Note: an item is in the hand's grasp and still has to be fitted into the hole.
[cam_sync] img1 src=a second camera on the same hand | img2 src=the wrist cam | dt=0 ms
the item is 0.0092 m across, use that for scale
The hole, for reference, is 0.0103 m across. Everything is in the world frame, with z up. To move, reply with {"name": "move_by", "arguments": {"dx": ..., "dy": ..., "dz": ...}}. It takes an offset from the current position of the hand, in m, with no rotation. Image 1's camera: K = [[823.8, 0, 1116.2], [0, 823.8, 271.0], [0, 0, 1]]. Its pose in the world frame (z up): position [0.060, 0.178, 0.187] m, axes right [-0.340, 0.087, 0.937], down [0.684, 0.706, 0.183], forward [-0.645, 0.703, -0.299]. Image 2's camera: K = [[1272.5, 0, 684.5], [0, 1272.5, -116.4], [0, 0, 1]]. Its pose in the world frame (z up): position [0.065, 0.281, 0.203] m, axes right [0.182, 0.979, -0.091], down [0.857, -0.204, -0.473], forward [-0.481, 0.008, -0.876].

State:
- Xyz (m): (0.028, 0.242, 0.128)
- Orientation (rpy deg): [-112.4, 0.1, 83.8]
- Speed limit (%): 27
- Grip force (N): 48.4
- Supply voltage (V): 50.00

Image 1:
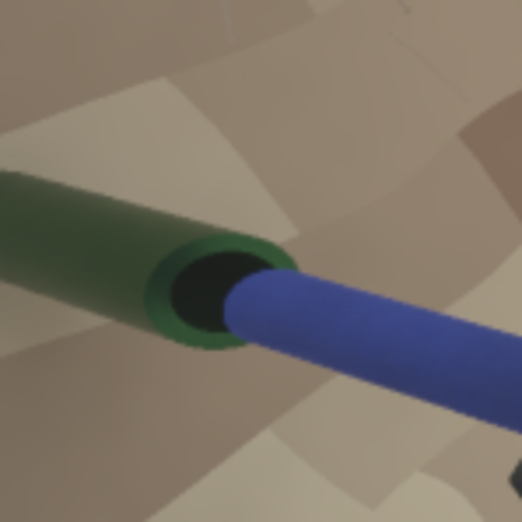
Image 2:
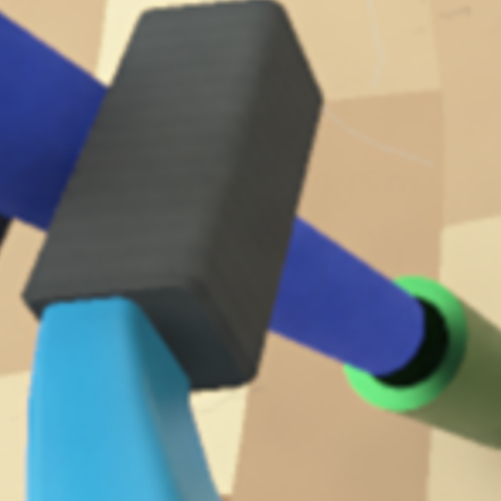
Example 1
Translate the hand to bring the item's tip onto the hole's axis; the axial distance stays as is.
{"name": "move_by", "arguments": {"dx": 0.000, "dy": 0.000, "dz": 0.000}}
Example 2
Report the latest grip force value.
48.4 N
